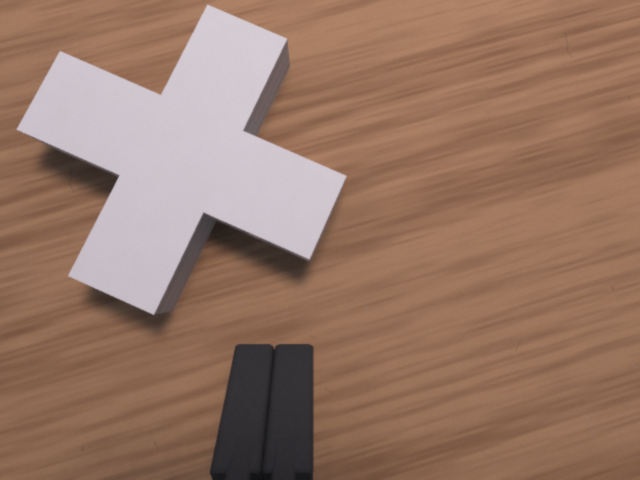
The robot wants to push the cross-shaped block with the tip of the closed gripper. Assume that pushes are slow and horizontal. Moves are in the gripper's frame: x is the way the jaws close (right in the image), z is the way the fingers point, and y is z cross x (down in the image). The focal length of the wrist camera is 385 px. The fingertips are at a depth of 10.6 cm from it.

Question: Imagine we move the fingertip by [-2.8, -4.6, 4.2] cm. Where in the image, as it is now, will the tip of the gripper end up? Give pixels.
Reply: [184, 141]

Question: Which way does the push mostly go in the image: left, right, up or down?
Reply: up

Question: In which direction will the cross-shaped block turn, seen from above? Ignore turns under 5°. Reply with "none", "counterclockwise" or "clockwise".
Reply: none
